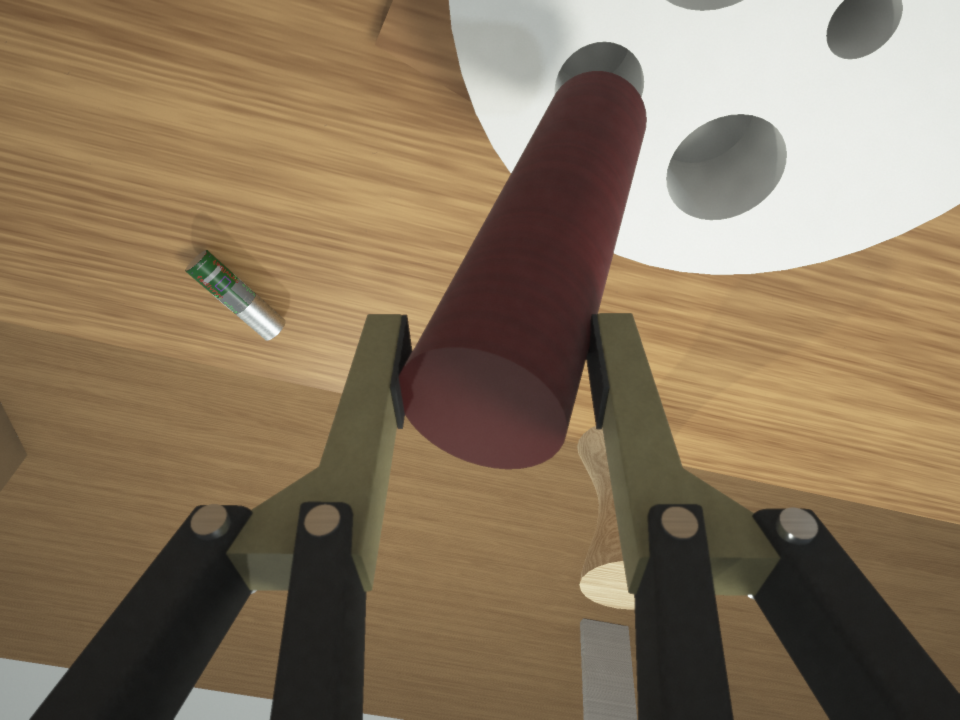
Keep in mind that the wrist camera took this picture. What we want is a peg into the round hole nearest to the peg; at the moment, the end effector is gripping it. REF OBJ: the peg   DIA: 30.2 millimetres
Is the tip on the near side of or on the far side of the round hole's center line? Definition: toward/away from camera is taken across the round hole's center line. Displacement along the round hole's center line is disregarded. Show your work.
Tip at [595, 122], round hole at [598, 89]
Gap along the axis ≈ 37.0 mm
Pushed straight in, it lands at [589, 77]
Its miss has a component of 13.9 px to the near side
Scale that way ≈ 2.89 px/mm
Offset = 13.9 / 2.89 = 4.8 mm
Answer: near side
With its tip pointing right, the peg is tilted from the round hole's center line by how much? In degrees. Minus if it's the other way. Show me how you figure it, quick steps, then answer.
Tip at [595, 122]
50 mm back along its center line: [562, 205]
If it were straight, that would be at [607, 209]
The difference has a component of 43.6 px left
At about 4.12 px/mm, that's 43.6 / 4.12 = 10.6 mm
Its tail end leans asin(10.6 / 50) = 12° that way, so its tip points right
Answer: 12
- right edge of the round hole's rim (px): [644, 77]
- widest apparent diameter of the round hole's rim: 95 px
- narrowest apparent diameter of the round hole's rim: 85 px
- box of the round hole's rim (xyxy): [554, 42, 644, 131]
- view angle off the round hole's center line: 22°
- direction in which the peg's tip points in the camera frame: [0.29, -0.68, 0.68]
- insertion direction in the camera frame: [0.08, -0.70, 0.71]
